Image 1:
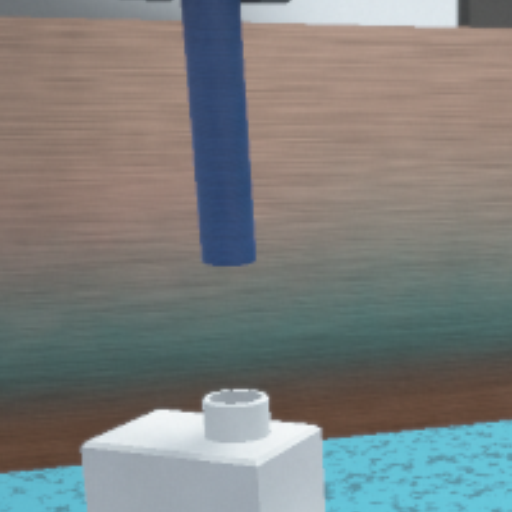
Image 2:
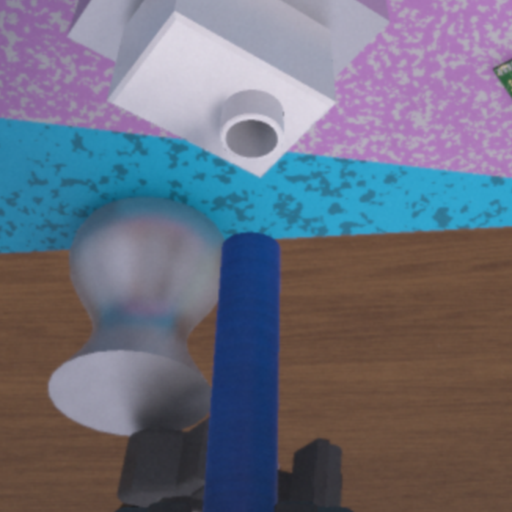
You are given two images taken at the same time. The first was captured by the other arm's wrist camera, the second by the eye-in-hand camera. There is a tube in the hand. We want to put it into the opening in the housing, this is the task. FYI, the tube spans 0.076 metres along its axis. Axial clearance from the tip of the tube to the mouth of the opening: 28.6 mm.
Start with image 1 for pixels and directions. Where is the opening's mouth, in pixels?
(235, 397)

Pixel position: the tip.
(229, 259)

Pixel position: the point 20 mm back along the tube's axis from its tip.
(221, 158)

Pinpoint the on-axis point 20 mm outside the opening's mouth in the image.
(229, 301)

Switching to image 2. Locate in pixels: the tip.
(251, 249)

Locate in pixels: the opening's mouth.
(251, 139)

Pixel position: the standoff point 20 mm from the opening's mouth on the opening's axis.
(249, 211)

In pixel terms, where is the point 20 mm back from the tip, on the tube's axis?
(246, 350)

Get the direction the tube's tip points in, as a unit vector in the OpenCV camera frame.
[0.03, -0.73, 0.68]

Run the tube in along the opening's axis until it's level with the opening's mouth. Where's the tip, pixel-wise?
(254, 141)

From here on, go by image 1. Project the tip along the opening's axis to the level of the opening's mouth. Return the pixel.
(238, 397)

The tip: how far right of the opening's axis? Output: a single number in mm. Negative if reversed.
0.5

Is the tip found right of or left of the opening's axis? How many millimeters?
0.5 mm right

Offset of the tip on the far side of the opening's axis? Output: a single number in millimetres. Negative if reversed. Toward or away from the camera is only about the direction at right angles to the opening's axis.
-0.6

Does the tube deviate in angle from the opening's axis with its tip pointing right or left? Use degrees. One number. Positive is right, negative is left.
0

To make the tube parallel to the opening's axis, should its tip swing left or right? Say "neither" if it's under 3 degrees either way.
neither

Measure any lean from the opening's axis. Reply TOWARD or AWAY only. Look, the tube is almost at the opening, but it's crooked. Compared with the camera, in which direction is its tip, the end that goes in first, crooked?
AWAY
